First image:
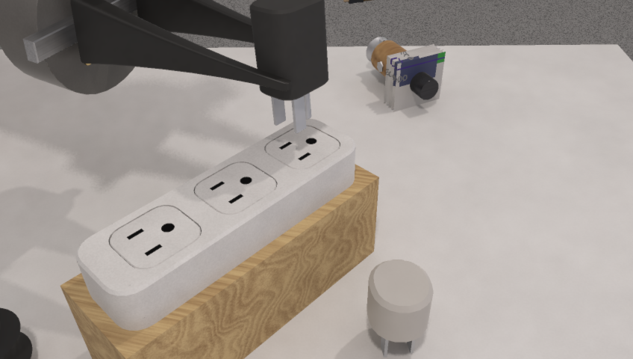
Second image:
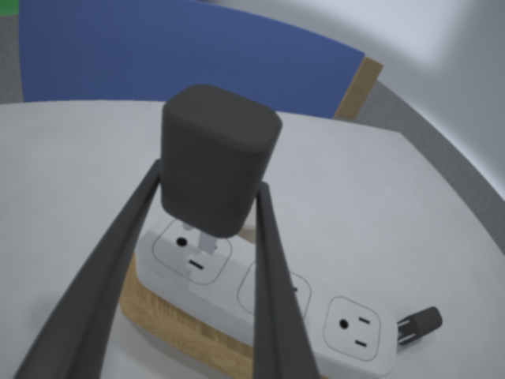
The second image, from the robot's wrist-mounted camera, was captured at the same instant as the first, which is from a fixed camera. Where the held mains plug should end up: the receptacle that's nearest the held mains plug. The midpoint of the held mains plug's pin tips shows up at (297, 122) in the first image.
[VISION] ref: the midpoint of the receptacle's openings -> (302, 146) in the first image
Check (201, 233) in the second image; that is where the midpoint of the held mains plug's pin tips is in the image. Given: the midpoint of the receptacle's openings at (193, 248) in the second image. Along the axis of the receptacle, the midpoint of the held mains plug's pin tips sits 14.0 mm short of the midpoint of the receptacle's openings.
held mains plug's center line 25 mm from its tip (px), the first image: (293, 71)
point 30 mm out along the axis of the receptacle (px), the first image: (300, 90)
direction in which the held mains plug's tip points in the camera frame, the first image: [0.06, 0.83, 0.55]
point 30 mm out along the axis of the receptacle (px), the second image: (205, 203)
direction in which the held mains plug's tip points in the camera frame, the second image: [-0.24, 0.66, 0.71]
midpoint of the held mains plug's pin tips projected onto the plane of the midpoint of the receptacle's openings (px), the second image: (196, 251)
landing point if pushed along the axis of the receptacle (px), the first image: (298, 147)
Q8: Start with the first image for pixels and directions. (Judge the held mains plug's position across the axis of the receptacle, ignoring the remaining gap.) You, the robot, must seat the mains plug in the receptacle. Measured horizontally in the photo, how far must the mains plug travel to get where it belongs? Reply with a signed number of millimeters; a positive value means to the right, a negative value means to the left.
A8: +2 mm
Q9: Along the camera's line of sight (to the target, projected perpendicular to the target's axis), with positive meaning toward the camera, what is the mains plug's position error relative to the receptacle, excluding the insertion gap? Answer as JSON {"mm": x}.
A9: {"mm": 1}
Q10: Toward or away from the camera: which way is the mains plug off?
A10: Toward the camera
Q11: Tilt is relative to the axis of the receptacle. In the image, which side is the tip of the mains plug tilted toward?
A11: Right
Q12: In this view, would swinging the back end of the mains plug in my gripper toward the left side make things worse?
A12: Yes
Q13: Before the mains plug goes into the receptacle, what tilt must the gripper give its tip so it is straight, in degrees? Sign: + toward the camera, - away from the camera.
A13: -5.4°
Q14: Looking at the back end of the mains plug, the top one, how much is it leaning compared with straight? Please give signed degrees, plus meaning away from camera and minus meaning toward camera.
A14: +5.4°
